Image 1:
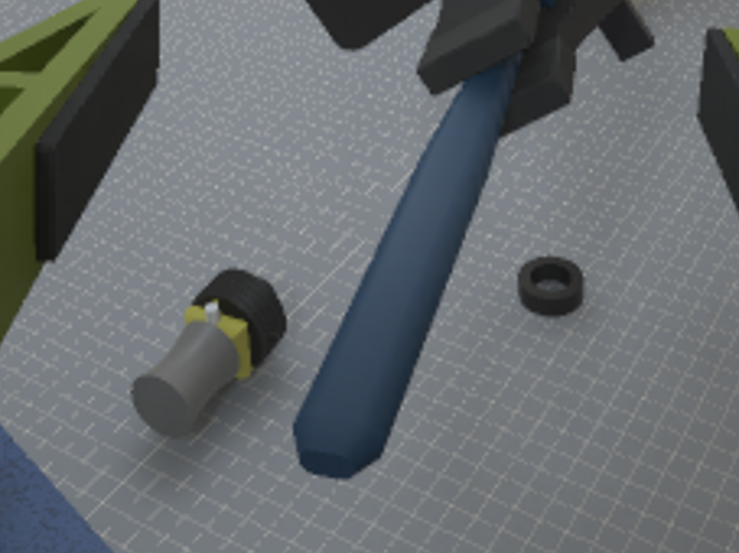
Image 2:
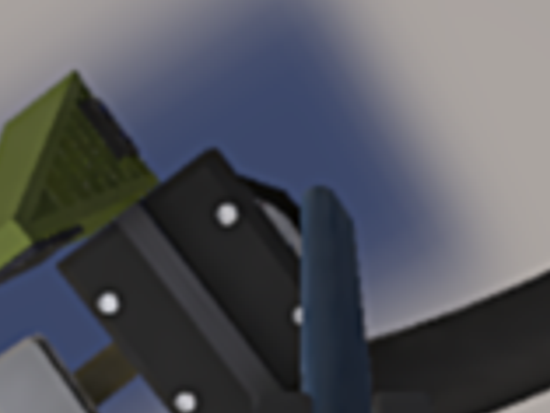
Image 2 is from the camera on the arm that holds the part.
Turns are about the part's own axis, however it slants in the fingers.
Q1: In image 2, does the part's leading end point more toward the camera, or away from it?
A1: away
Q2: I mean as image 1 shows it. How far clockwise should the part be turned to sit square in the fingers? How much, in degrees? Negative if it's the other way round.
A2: -32
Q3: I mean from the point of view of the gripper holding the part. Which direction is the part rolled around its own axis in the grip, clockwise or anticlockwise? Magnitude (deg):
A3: anticlockwise, 32 deg
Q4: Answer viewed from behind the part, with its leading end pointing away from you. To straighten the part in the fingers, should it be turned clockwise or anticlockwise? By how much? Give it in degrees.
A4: clockwise, 32 deg
